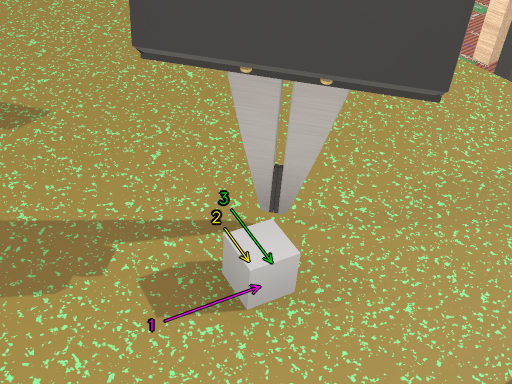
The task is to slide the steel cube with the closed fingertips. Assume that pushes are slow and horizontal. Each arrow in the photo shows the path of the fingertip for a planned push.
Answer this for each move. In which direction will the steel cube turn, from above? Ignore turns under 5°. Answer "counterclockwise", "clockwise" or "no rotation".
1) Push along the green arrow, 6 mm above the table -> clockwise
